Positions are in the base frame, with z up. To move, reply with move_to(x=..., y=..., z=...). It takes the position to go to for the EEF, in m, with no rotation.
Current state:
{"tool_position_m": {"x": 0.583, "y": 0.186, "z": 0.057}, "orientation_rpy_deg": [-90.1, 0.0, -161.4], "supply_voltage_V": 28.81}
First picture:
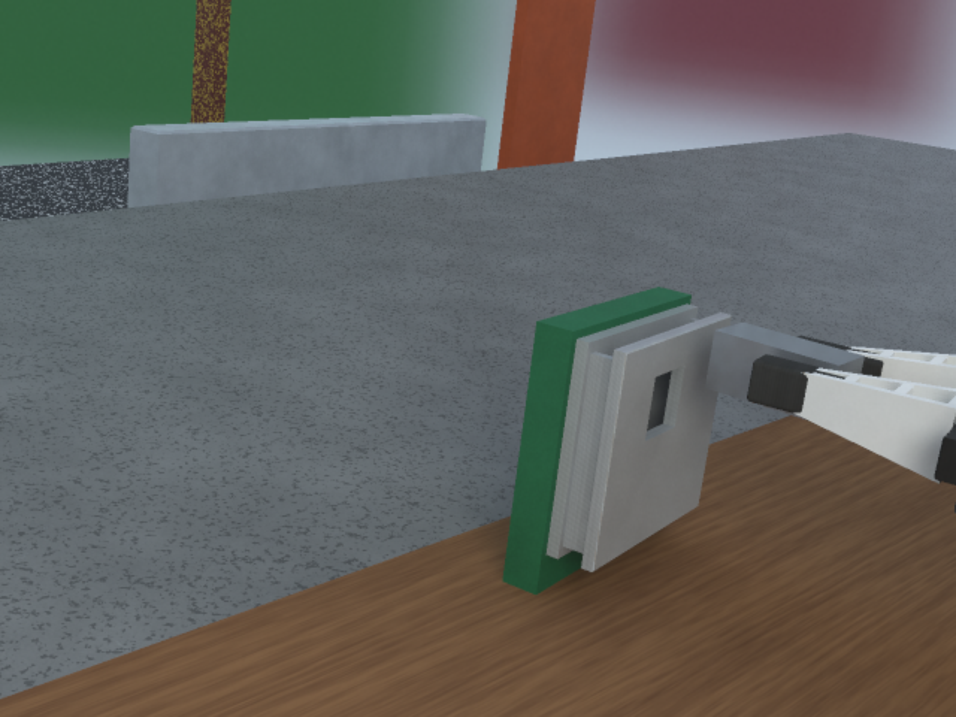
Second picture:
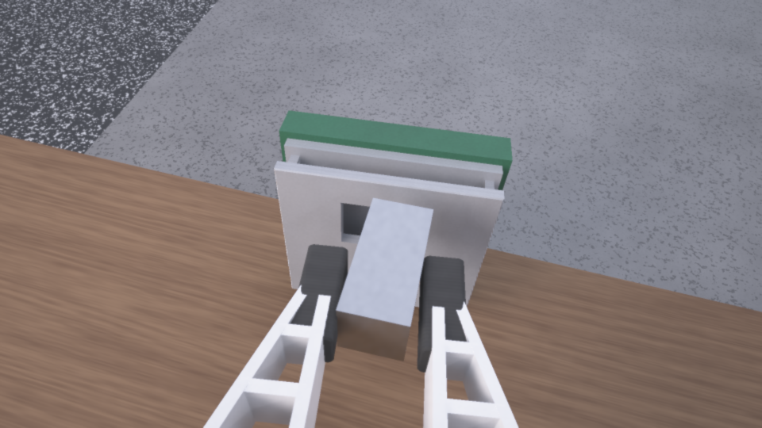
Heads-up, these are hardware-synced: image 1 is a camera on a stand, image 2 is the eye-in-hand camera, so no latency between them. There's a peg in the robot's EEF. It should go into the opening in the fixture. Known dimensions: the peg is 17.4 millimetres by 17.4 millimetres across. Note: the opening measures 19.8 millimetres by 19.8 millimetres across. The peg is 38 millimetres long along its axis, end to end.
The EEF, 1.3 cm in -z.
move_to(x=0.583, y=0.186, z=0.044)
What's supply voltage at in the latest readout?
28.81 V
